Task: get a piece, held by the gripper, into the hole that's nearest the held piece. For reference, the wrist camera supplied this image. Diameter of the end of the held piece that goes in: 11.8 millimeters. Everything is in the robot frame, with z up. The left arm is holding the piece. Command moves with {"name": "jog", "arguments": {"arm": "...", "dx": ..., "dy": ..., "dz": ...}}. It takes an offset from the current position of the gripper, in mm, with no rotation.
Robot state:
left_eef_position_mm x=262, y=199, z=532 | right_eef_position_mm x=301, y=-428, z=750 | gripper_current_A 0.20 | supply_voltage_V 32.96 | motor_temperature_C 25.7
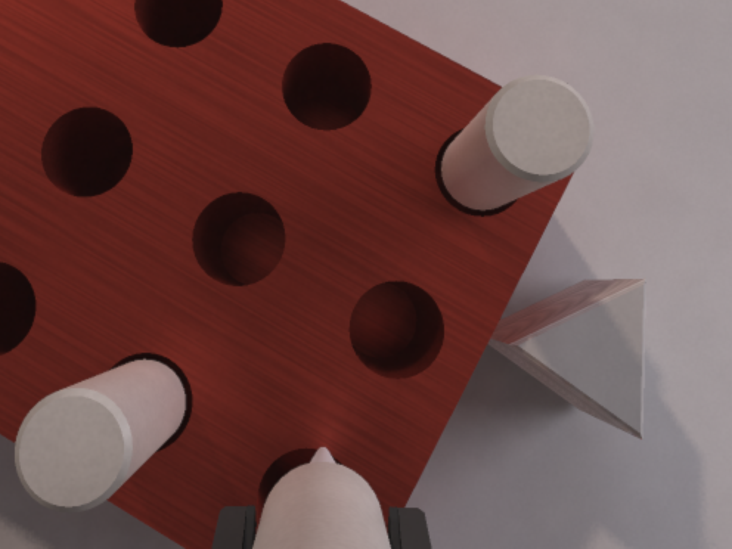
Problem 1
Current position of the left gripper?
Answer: x=262, y=199, z=532
